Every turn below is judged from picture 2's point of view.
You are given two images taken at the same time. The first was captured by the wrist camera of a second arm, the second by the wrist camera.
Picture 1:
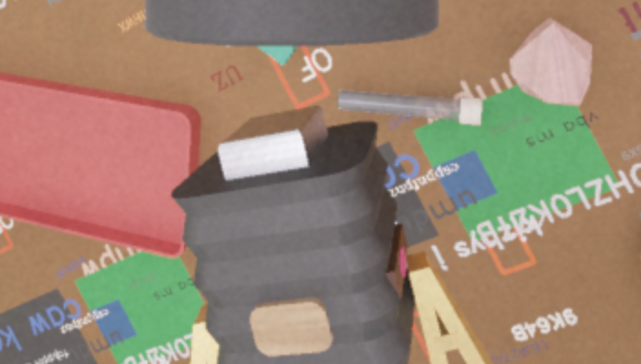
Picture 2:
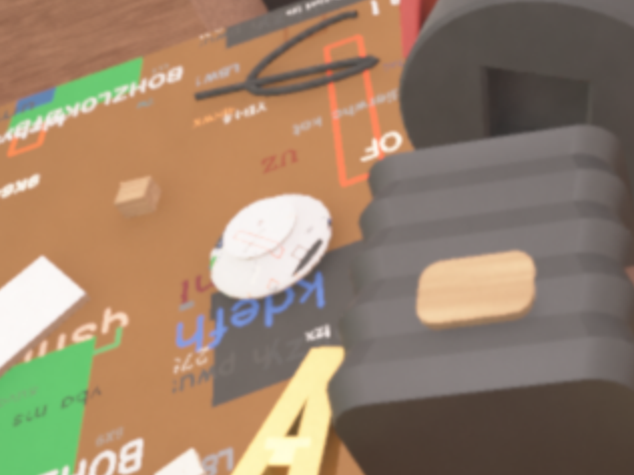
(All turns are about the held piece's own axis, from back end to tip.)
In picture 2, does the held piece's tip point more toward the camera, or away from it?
away
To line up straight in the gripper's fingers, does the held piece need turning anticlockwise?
no
